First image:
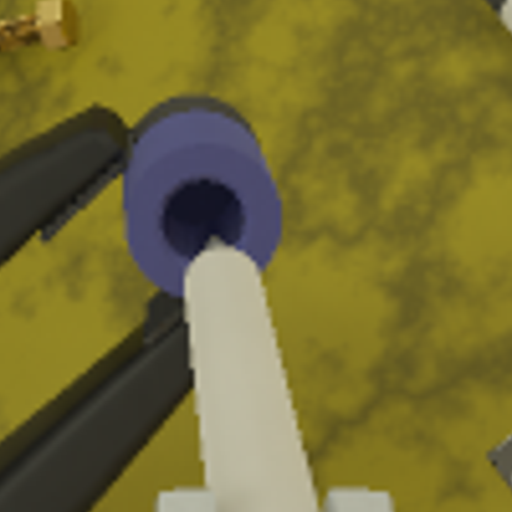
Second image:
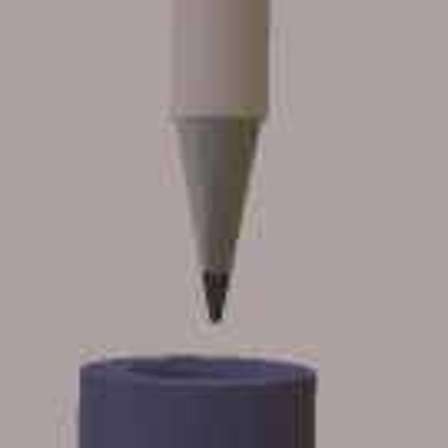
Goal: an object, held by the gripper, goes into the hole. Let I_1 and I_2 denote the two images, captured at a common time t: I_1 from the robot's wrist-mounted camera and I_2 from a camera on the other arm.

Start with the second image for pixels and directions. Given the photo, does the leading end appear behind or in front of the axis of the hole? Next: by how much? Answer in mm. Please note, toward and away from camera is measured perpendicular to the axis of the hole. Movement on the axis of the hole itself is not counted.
behind, 0.2 mm
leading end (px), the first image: [214, 239]
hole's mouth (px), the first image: [203, 223]
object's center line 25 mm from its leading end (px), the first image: [223, 292]
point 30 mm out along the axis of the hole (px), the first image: [216, 283]
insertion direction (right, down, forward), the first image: [0.00, -0.49, 0.87]
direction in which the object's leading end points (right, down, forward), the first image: [0.01, -0.50, 0.87]
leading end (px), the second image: [215, 323]
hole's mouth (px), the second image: [198, 369]
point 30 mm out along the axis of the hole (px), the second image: [203, 88]
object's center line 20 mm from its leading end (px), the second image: [218, 136]
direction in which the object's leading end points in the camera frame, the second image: [-0.01, 1.00, -0.07]
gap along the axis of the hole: 4.8 mm
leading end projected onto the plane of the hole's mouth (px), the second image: [214, 369]
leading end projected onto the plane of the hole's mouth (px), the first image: [212, 230]
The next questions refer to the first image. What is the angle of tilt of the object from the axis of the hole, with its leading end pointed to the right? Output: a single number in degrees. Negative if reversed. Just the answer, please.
1
